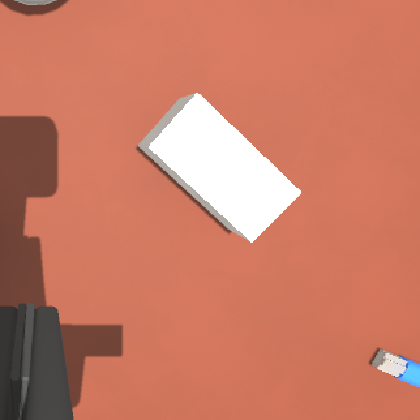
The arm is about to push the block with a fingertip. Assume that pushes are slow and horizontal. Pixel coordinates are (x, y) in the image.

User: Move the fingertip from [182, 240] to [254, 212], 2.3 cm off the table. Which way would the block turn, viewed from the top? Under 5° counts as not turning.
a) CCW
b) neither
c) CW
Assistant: a
